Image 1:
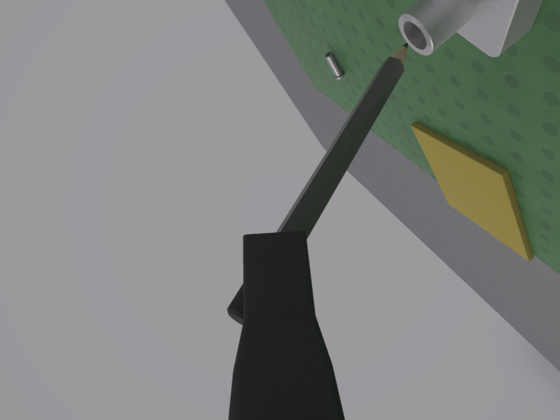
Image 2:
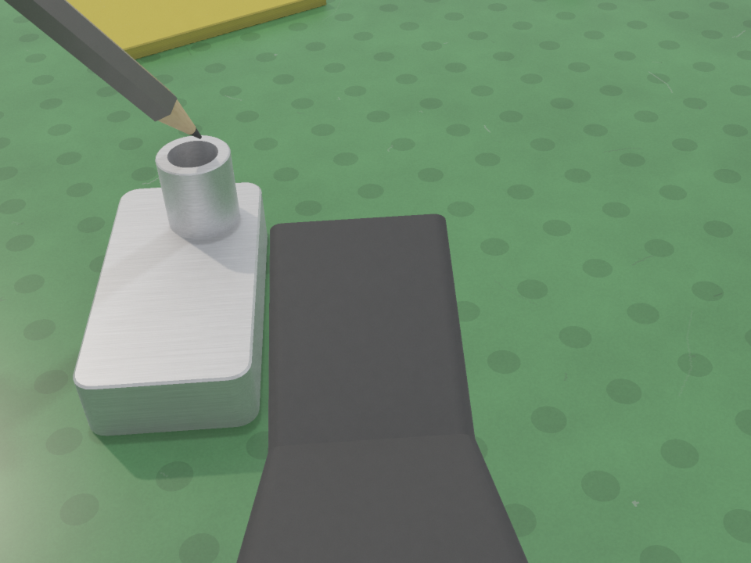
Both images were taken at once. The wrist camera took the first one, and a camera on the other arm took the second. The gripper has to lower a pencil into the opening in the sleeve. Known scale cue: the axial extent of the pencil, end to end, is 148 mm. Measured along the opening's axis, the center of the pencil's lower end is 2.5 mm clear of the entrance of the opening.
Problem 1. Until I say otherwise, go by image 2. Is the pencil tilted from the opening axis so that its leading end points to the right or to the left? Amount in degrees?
30° right
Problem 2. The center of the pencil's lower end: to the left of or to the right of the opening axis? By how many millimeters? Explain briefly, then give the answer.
Leading end at [200, 137], opening at [192, 153]
Gap along the axis ≈ 2.5 mm
Pushed straight in, it lands at [201, 144]
Its miss has a component of 10.5 px to the right
Scale that way ≈ 3.41 px/mm
Offset = 10.5 / 3.41 = 3.1 mm
Answer: 3.1 mm right
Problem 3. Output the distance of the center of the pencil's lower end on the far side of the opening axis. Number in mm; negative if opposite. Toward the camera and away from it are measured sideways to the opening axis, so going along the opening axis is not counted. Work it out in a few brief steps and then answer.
Image 2: leading end at [200, 137], opening at [192, 153]
Image 1: leading end at [407, 43], opening at [414, 35]
Let g be the gap along the axis, d the offset away from image 2's camera, and s the offset to the right in image 2
s ≈ 3.1 mm
In image 2 it looks 4.4 mm out along the axis: 0.86 g + 0.51 d = 4.4
In image 1 it looks 0.4 mm across the axis (down is positive): 0.63 d - 0.78 s = 0.4
Solving: g = 2.5 mm, d = 4.5 mm
Answer: +4.5
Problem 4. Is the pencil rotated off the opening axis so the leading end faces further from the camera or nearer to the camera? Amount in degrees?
19° further
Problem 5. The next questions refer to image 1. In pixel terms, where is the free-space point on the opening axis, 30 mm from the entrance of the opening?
[363, 80]
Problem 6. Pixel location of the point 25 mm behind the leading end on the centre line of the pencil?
[387, 75]
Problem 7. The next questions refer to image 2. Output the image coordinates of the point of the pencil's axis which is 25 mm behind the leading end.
[146, 92]
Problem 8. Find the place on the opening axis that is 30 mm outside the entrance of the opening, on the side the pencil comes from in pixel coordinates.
[175, 60]
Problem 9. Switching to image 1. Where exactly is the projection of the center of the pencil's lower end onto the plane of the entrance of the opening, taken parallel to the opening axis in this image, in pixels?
[411, 40]
